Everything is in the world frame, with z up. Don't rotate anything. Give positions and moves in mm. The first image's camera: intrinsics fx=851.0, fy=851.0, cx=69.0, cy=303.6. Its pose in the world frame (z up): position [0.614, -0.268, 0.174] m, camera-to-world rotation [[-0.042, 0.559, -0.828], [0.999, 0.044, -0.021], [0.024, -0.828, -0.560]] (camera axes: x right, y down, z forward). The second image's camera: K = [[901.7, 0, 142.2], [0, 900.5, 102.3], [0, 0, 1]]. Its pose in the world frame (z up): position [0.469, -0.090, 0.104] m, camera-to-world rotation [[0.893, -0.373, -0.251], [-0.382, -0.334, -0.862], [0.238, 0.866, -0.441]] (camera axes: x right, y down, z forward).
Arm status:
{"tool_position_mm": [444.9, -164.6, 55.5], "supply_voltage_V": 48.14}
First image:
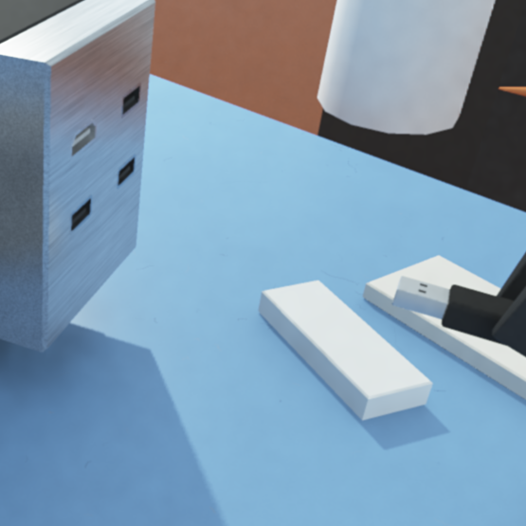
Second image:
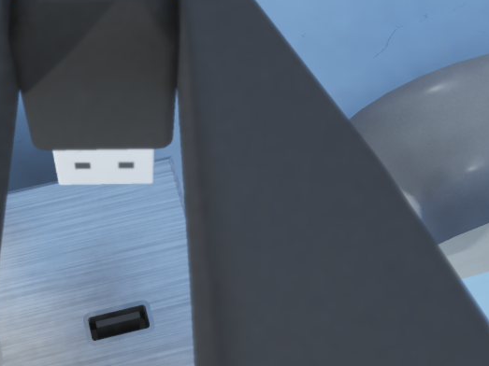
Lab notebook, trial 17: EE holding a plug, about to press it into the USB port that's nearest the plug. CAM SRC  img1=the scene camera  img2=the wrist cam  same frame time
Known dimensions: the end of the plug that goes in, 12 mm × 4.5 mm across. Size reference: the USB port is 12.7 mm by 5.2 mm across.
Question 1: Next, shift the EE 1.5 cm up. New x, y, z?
[444.9, -164.6, 70.5]
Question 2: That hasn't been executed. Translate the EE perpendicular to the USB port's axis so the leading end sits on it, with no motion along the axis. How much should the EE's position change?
[1.0, -0.4, -0.8]
